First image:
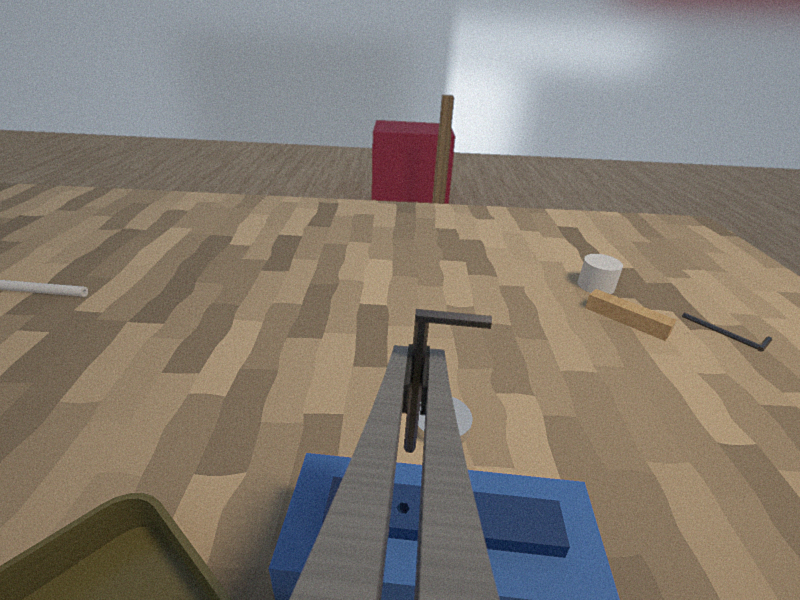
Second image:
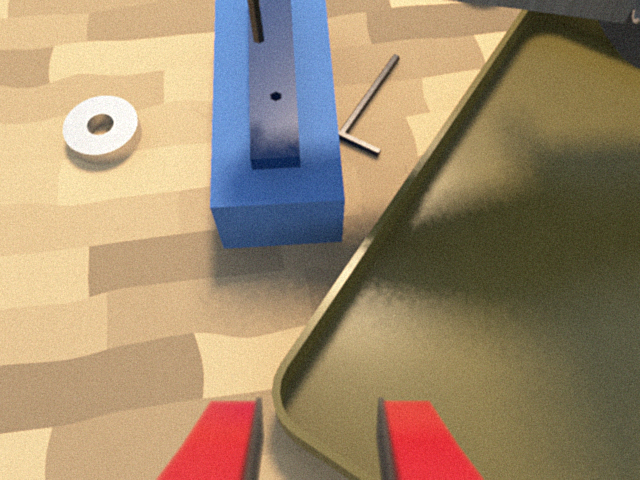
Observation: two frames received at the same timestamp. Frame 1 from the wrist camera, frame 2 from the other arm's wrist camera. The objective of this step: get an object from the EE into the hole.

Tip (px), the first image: [409, 449]
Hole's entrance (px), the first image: [403, 508]
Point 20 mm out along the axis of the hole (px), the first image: [406, 470]
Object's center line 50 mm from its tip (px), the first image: [422, 319]
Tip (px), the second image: [259, 39]
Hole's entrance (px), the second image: [275, 96]
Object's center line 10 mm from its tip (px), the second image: [255, 14]
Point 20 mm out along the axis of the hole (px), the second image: [271, 55]
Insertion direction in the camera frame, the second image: [0.00, 0.46, 0.89]
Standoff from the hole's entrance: 26.2 mm
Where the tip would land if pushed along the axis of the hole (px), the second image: [266, 95]
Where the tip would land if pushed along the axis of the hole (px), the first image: [405, 499]
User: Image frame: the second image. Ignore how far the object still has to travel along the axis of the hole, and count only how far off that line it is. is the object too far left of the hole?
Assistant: yes
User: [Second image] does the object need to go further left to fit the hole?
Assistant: no
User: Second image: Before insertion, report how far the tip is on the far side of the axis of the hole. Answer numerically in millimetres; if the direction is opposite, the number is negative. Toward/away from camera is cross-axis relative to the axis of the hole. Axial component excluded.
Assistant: +0.7
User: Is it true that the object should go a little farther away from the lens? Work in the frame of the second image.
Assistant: No
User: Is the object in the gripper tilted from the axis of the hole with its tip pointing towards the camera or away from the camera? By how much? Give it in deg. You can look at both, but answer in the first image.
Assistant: Towards, 1°
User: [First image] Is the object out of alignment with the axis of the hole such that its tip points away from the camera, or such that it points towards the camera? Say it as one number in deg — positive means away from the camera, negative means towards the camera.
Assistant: -1
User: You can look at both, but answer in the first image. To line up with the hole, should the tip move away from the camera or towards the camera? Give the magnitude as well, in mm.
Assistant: Towards, 3.5 mm
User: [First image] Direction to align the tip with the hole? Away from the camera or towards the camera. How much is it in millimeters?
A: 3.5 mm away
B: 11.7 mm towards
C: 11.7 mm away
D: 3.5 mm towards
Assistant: D
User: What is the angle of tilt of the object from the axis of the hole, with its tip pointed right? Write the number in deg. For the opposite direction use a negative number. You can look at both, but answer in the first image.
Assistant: -1
